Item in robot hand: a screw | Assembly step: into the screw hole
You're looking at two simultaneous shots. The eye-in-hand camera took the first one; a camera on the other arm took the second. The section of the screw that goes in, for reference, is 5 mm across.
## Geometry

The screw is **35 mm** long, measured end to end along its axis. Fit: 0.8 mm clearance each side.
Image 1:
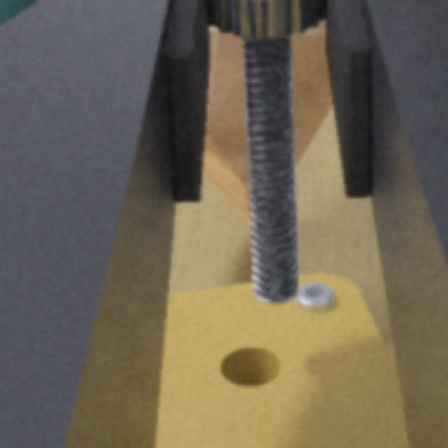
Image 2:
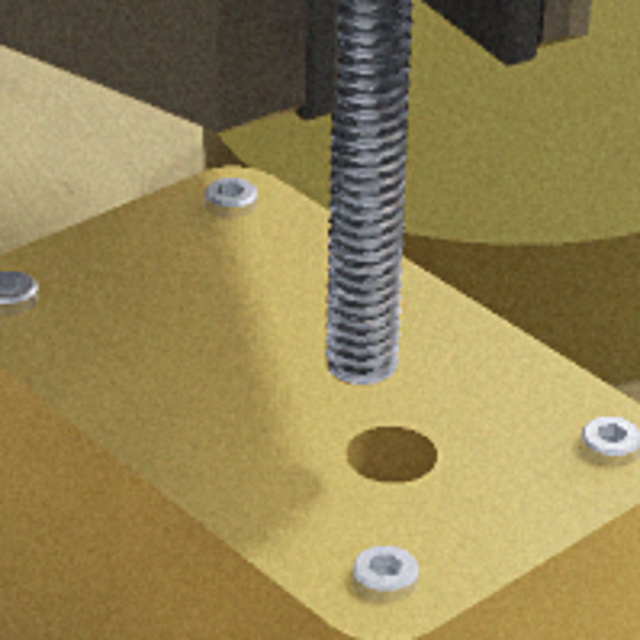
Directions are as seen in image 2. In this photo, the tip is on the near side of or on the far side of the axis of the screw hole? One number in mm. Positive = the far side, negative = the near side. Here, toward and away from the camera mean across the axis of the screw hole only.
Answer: -2
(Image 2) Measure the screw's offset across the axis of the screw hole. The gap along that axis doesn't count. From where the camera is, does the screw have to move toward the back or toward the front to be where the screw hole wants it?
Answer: back
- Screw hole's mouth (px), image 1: (250, 366)
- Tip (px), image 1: (276, 292)
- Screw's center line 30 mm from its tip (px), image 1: (266, 26)
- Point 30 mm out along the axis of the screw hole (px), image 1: (239, 110)
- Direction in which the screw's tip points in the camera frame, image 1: [0.04, 0.95, 0.30]
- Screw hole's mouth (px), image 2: (391, 454)
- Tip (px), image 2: (361, 366)
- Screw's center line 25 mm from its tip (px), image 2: (372, 32)
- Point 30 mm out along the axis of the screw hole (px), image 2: (407, 74)
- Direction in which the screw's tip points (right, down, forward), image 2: [-0.05, 0.82, 0.57]
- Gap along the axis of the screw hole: 9 mm
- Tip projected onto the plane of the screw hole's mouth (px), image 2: (358, 470)
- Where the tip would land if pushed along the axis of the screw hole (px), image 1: (278, 363)
